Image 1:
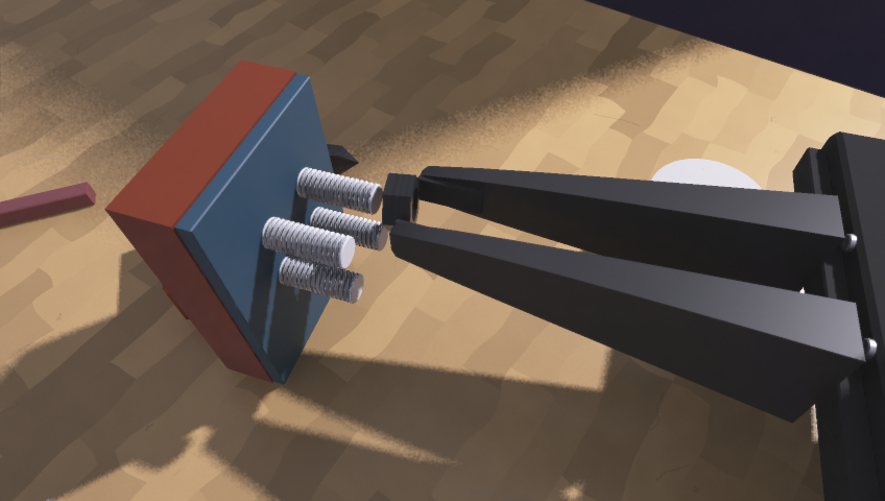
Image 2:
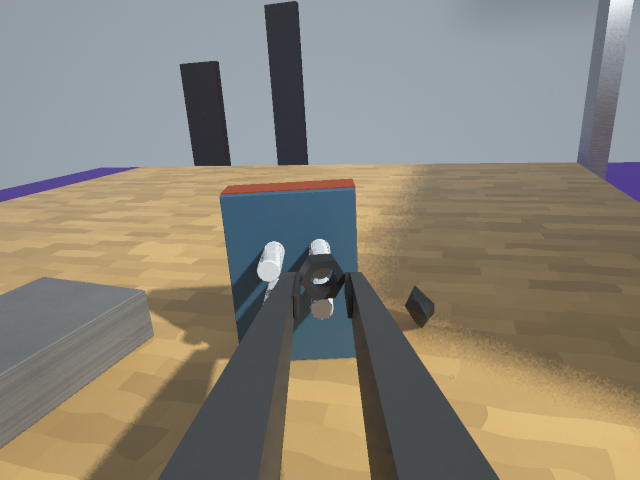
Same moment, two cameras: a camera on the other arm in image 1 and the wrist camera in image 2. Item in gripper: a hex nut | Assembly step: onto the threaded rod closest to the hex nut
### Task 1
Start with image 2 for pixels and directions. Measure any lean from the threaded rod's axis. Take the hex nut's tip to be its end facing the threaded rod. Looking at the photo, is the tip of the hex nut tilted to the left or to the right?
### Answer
To the left.
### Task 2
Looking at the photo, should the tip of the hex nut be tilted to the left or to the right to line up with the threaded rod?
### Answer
To the right.
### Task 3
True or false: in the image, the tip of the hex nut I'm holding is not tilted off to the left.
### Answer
False
